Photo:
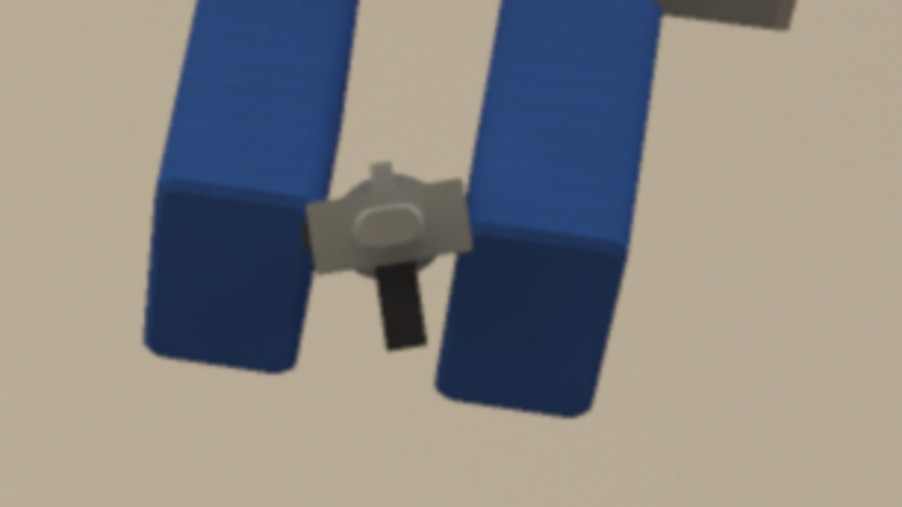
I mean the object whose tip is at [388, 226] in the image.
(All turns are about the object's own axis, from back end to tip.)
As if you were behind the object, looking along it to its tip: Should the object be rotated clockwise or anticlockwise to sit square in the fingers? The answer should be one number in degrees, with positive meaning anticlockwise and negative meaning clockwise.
+18
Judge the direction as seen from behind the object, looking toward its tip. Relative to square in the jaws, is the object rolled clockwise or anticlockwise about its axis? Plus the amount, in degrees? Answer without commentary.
Clockwise, 18 degrees
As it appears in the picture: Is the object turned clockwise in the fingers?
No
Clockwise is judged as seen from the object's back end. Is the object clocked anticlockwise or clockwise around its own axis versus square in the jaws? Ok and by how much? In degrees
Clockwise, 18 degrees
